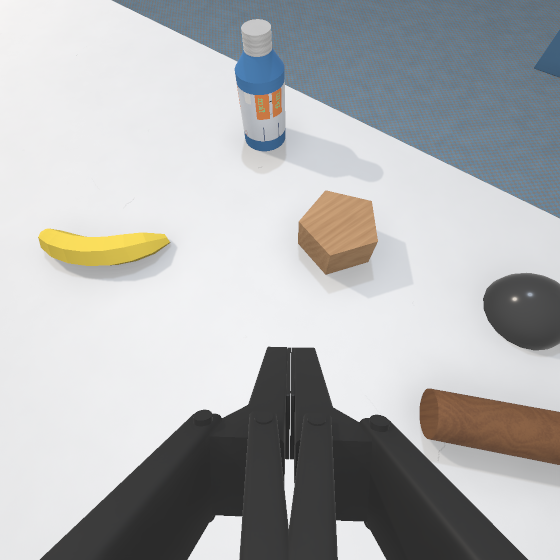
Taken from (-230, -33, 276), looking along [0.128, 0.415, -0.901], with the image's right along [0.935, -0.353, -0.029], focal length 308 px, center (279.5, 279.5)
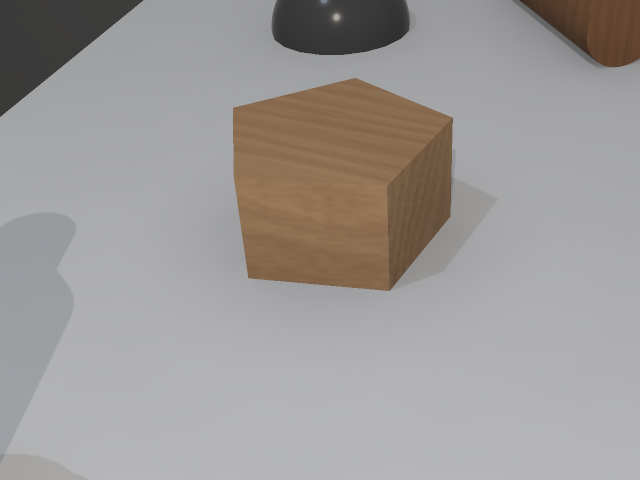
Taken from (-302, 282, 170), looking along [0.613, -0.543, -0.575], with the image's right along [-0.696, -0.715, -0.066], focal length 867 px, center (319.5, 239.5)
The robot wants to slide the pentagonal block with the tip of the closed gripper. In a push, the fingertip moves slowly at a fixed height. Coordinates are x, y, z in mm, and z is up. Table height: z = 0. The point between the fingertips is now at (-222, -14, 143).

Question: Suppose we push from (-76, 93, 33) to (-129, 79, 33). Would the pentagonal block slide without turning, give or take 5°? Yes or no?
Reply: No
